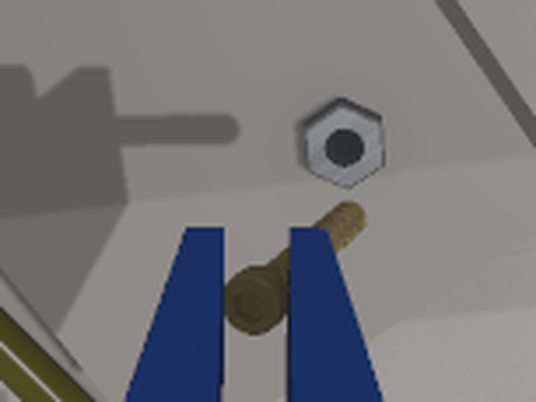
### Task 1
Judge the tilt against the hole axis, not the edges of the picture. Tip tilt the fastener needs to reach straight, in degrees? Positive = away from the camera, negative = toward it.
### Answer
-2°
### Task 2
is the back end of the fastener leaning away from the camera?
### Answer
no
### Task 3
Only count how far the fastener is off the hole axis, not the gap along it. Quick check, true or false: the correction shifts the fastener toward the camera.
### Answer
False
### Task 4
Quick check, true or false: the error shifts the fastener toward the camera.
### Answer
True
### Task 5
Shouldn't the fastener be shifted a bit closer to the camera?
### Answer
No
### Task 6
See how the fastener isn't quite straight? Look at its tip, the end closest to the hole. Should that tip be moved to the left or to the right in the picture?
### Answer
Left
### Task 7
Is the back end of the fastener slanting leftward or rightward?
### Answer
It slants leftward.
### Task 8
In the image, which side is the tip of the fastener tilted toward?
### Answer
Right
